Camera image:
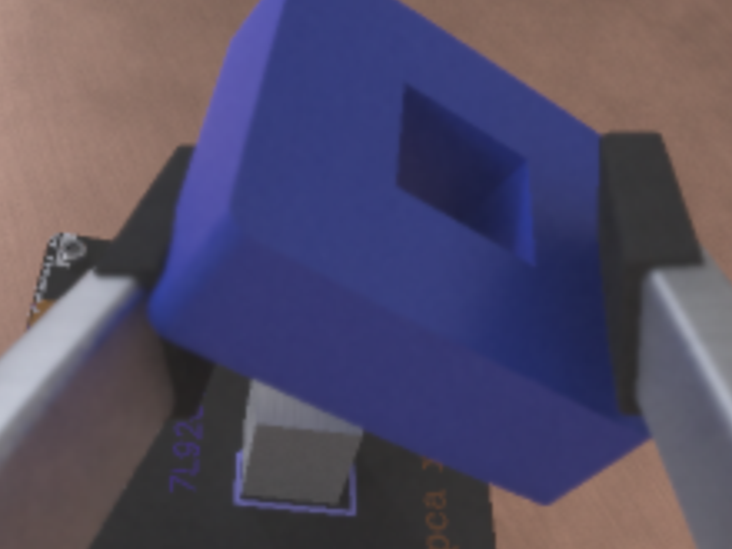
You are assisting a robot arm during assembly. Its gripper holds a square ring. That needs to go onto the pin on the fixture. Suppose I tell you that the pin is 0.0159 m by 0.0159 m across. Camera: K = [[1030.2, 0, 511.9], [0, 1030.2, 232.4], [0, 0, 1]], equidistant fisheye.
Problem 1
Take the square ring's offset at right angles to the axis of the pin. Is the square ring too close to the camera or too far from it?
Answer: Too close

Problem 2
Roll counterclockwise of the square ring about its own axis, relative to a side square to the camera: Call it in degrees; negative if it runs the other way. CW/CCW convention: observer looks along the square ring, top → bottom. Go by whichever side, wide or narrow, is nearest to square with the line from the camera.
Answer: +27

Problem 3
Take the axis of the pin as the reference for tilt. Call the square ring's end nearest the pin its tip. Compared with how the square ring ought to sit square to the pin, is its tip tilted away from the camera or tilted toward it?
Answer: Toward it

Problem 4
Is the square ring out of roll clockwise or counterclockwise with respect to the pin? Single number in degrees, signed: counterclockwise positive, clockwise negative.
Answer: -5

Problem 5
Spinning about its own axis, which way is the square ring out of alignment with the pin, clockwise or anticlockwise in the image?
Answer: It's out clockwise.

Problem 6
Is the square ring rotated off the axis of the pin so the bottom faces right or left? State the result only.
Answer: left

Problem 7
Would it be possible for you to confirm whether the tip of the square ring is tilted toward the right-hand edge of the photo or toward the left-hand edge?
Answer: It is tilted toward the left-hand edge.

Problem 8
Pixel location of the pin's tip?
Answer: x=310, y=385

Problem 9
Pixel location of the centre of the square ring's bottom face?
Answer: x=380, y=257

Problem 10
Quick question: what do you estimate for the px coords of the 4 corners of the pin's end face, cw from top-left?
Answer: x=261, y=337, x=361, y=349, x=362, y=435, x=255, y=423

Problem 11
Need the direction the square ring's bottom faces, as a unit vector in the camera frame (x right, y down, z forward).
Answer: [-0.64, 0.58, 0.51]

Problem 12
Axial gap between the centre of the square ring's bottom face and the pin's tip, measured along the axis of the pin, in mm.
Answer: 35.7 mm

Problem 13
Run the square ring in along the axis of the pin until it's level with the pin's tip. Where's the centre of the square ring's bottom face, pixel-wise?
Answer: x=329, y=416
